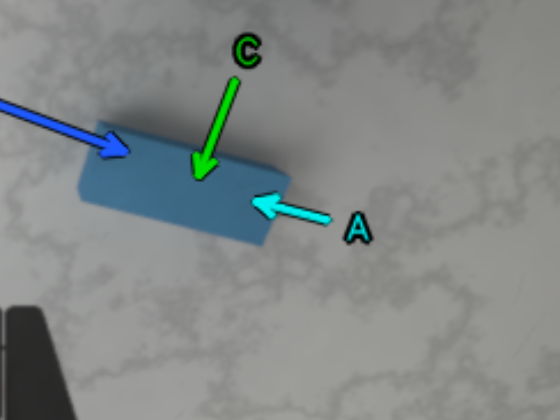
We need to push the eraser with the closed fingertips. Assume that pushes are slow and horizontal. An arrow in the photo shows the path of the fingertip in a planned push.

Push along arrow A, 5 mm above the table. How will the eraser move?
It slides along with almost no turn.
